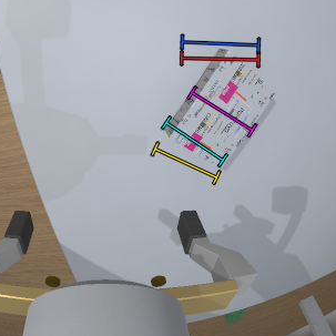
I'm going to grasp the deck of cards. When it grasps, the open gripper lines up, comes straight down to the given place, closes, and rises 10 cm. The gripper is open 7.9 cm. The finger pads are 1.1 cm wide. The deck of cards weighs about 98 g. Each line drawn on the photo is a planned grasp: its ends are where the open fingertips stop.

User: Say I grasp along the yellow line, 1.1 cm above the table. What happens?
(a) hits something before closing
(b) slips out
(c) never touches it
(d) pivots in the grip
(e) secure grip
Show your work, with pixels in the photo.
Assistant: Open fingertips: (155, 148) and (216, 177)
Way in: clear.
Between the pads: nothing. They close 0.7 cm to the side of it.
Answer: c
